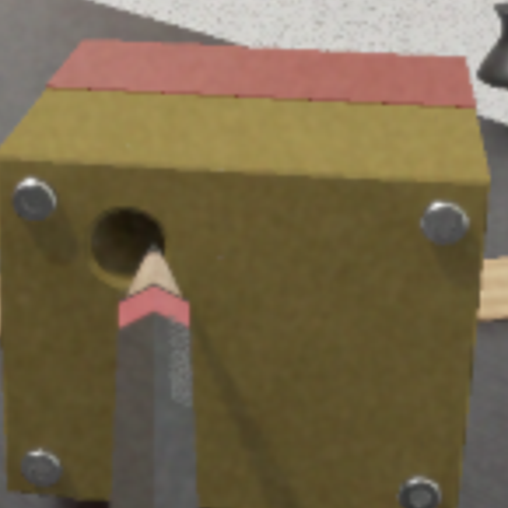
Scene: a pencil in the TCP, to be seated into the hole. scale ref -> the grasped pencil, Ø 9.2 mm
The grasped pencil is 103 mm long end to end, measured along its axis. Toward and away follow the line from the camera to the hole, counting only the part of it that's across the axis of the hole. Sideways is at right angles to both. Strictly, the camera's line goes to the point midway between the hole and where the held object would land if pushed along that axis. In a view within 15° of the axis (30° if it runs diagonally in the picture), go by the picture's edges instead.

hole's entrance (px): (126, 248)
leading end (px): (154, 247)
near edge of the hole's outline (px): (140, 216)
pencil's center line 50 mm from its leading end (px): (154, 481)
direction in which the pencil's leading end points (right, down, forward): [0.00, -0.36, 0.93]
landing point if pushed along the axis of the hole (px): (156, 242)

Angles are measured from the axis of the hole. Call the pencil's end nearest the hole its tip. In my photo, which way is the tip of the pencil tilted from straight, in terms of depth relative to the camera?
Toward the camera

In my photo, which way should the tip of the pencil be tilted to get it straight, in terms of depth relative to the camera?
Away from the camera

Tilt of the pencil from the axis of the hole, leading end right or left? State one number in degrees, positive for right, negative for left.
-10

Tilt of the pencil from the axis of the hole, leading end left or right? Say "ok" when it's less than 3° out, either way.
left

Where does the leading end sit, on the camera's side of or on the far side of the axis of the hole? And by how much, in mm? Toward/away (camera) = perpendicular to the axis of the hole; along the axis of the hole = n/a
camera's side, 2.4 mm

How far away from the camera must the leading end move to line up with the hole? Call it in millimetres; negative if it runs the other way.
2.4

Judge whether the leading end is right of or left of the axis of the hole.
right

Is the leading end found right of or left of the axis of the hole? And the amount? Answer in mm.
right, 3.1 mm
